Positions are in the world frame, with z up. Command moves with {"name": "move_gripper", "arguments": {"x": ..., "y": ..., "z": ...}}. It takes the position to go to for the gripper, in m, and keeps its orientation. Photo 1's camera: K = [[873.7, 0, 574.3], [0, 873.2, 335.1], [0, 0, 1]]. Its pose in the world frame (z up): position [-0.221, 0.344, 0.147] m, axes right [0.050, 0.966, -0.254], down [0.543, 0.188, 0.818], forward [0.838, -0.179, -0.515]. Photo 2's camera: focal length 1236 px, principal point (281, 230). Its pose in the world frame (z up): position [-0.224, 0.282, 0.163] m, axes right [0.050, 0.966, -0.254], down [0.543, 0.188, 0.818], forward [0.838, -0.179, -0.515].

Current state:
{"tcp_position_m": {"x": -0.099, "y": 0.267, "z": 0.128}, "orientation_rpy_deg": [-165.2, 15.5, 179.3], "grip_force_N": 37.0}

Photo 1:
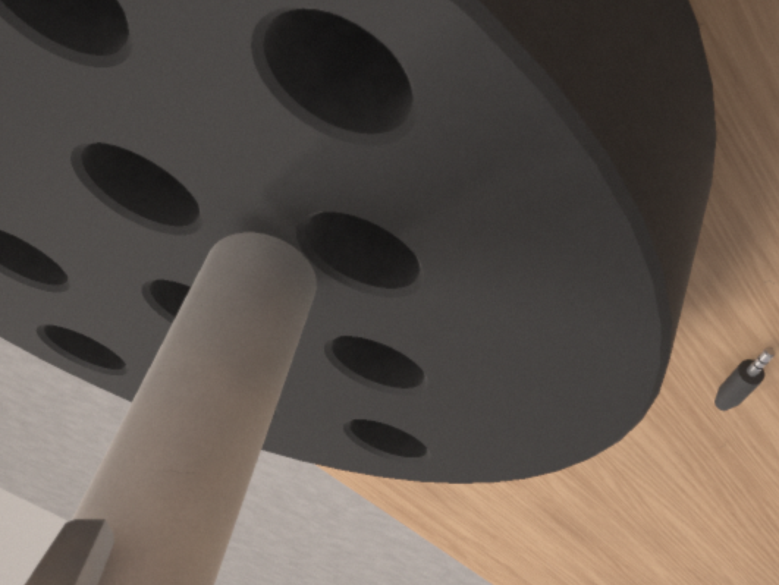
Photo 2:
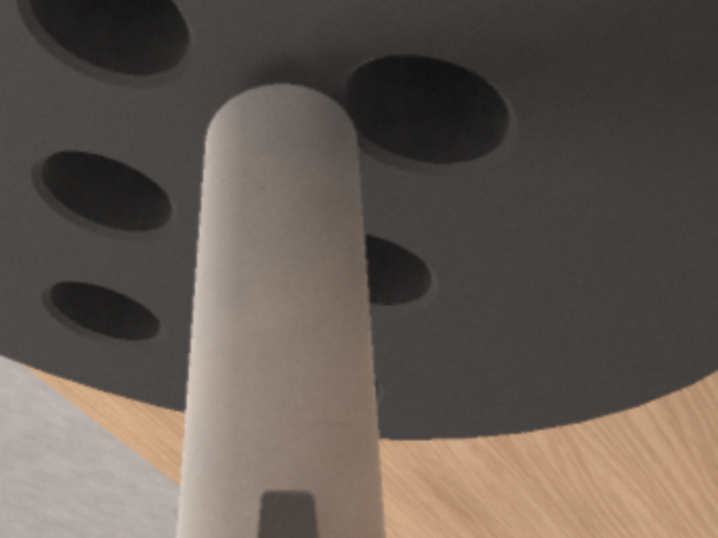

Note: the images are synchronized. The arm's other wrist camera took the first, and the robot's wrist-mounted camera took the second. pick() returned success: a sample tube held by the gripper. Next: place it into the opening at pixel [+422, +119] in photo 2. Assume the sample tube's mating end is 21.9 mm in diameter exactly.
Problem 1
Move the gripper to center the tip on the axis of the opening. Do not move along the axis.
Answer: {"name": "move_gripper", "arguments": {"x": -0.101, "y": 0.286, "z": 0.128}}
